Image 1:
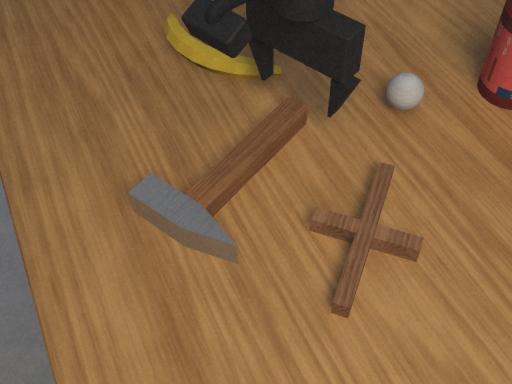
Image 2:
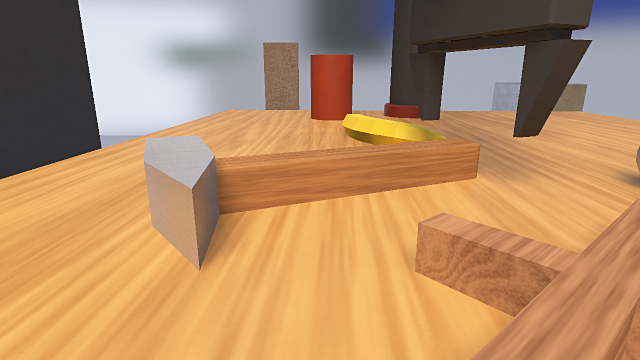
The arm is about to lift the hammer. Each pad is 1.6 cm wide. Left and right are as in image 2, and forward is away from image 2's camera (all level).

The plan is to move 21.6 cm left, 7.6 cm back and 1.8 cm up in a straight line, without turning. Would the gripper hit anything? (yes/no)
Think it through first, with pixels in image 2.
Path of the gripper's tip: (470, 127) to (76, 110)
Height above the table: 3.2 cm to 5.0 cm
Nothing is in the way.
Answer: no
